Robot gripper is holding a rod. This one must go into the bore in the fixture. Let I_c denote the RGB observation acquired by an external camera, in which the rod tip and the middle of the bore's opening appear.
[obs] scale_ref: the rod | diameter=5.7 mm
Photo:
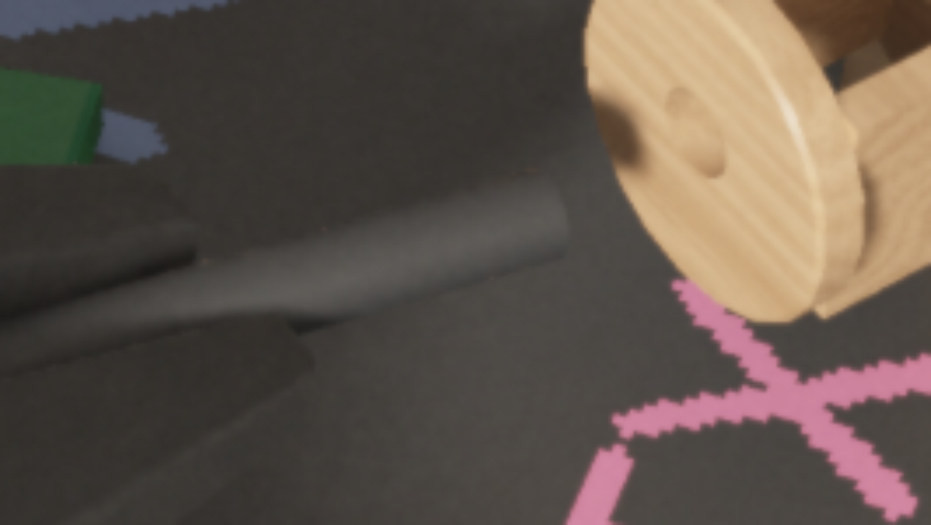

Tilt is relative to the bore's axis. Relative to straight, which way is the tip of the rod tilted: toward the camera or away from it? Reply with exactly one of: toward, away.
toward

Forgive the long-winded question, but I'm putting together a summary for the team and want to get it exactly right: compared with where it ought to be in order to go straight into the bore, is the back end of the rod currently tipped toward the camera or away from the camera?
Away

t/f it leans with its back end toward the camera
false

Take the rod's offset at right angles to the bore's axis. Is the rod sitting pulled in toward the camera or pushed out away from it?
Pulled in toward the camera, 1.1 mm.

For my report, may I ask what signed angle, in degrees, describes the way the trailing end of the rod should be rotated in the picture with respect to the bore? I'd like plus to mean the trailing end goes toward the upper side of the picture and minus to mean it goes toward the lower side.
-10°

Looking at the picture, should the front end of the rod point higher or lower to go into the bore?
higher
